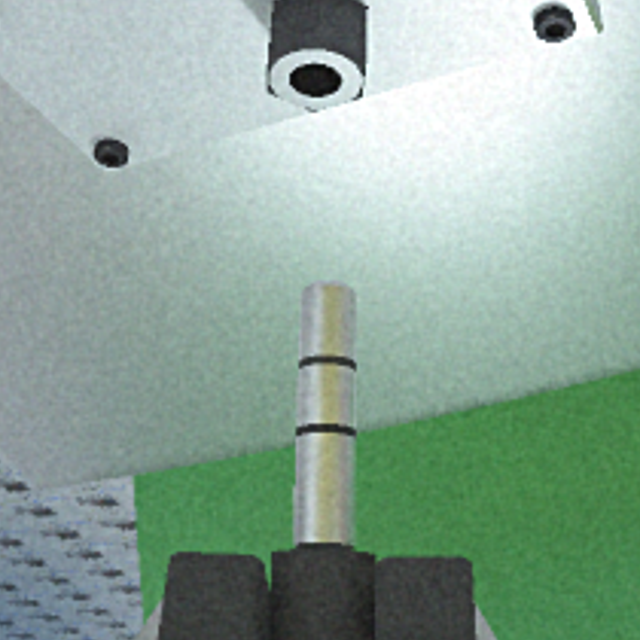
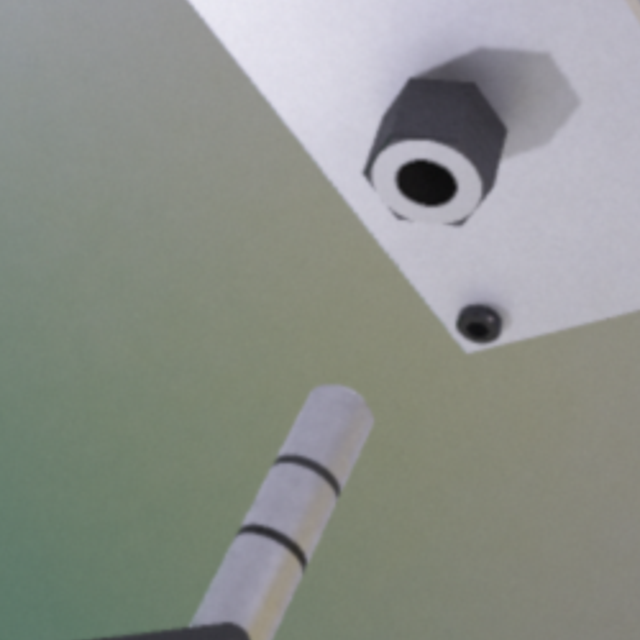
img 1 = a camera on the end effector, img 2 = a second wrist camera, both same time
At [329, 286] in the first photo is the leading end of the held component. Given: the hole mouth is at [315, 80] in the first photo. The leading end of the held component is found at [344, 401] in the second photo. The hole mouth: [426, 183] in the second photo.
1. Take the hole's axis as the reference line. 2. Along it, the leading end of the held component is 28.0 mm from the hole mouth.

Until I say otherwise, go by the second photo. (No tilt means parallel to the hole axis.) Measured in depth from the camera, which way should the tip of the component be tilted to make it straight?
Away from the camera
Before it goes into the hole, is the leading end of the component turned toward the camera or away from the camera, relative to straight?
toward
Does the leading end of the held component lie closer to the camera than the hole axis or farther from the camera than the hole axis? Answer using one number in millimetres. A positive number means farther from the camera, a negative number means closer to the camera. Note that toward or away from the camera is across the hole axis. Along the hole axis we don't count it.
3
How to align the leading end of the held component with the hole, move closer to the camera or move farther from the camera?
Closer
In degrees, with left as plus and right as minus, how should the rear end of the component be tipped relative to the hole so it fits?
-8°
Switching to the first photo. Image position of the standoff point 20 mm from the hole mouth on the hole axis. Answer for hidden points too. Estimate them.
[308, 215]
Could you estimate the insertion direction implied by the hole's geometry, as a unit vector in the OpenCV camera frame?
[0.00, -0.81, 0.59]
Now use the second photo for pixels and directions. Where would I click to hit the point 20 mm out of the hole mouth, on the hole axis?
[385, 321]
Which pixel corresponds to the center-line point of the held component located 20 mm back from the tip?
[255, 583]
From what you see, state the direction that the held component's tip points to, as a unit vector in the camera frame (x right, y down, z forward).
[0.41, -0.62, 0.67]
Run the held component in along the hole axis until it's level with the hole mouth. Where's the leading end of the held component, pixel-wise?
[407, 200]
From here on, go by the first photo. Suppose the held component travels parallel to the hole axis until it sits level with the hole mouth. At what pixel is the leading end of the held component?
[336, 92]
